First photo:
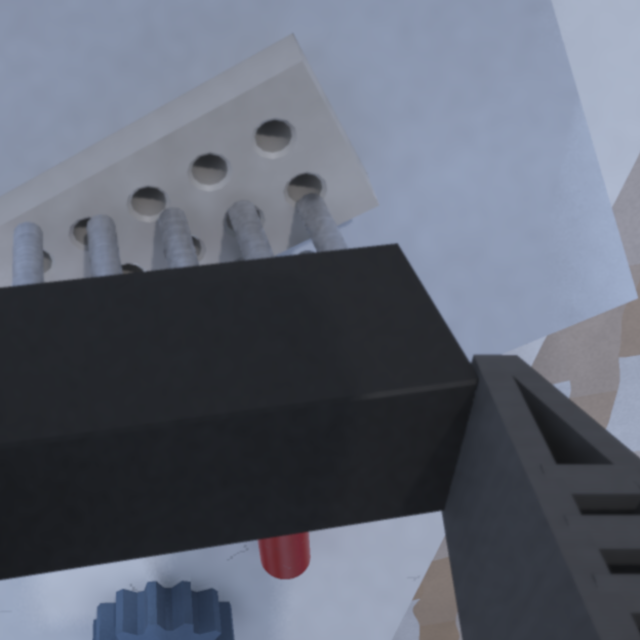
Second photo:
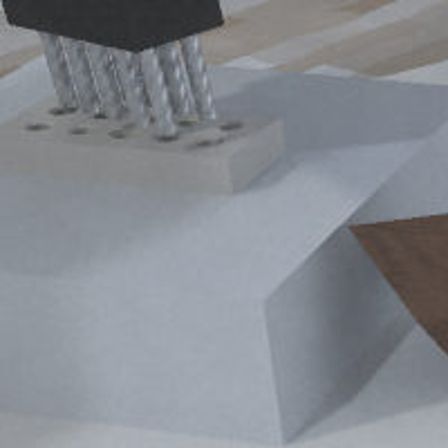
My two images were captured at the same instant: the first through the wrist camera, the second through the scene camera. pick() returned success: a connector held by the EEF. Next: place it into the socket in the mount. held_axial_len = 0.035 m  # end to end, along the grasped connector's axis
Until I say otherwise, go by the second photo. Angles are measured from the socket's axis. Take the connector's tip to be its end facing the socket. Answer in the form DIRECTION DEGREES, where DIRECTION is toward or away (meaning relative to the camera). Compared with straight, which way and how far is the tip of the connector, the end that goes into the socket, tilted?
toward 4
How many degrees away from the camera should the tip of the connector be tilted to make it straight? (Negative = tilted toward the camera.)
4°
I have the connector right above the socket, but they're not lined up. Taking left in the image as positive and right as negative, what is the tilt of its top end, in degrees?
5°
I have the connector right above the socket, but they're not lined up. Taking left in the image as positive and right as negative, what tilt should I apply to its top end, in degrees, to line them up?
-5°
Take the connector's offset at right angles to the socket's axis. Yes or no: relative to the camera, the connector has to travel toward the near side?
Yes
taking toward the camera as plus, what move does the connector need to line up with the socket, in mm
+1.2 mm
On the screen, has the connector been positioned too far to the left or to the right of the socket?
It has been positioned too far to the right.
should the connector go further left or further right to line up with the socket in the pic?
further left
